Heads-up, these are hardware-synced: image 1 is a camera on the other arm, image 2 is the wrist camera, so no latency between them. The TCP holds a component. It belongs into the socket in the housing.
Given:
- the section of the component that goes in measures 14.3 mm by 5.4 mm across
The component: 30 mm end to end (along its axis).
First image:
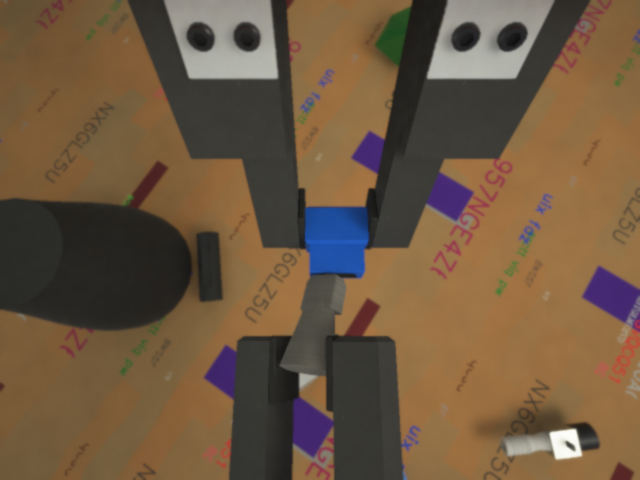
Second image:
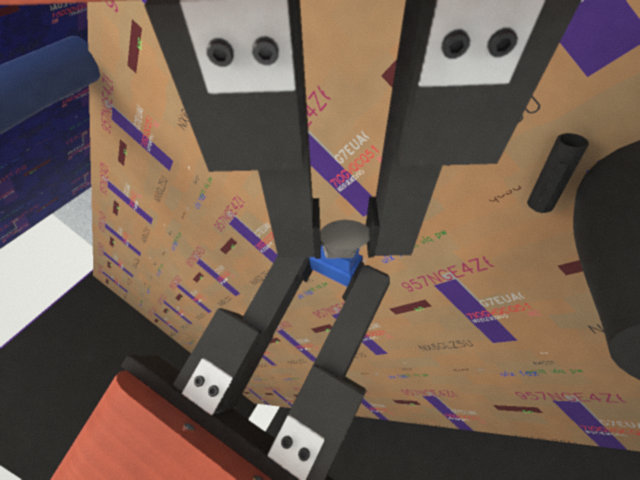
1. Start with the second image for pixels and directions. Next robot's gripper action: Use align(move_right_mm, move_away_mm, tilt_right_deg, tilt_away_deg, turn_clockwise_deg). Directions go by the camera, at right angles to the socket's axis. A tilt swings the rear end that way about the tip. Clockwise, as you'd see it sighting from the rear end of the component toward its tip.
align(-1.4, 4.9, -5, 16, 31)
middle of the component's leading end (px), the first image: (326, 277)
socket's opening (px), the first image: (336, 275)
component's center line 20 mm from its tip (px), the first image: (313, 335)
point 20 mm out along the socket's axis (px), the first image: (337, 335)
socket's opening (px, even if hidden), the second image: (335, 245)
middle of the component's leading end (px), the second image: (339, 253)
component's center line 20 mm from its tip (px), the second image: (343, 241)
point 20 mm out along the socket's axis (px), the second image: (334, 220)
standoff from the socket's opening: 1.6 mm
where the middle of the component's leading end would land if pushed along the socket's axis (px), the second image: (339, 254)
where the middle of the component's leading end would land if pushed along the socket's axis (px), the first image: (326, 273)
